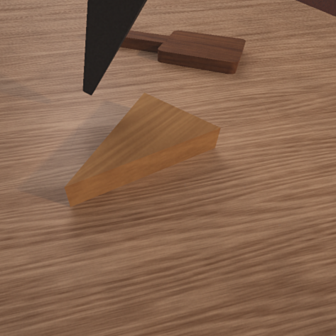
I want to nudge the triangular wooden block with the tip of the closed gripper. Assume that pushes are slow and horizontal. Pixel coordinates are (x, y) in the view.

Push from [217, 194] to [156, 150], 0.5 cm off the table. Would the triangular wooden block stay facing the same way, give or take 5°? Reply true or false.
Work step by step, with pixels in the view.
In the view, it goes mostly left.
The center of mass is at [148, 140]. Projected to the push's height, it's at [147, 145].
The push's line passes through the center of mass.
Pushing left, through the center of mass, slides it with almost no turn.
Answer: true
